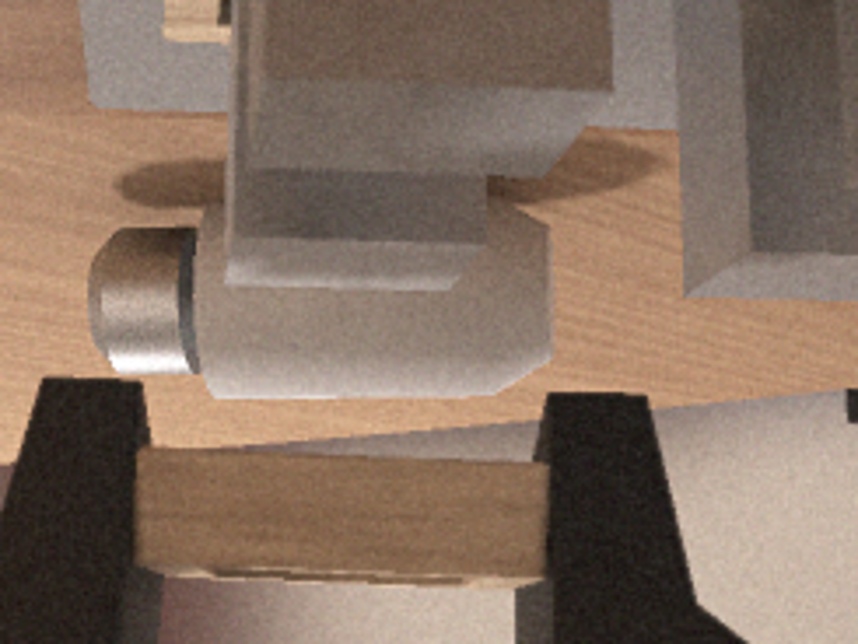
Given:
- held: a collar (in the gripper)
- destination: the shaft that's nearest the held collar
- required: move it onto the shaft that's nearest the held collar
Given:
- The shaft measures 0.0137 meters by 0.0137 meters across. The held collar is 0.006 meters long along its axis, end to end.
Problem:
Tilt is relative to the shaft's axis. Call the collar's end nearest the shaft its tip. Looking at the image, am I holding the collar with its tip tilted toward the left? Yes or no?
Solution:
No
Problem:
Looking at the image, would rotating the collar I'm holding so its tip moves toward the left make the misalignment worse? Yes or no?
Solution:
No
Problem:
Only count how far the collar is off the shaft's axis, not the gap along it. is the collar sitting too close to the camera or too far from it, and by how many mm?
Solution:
too far from the camera, 5 mm
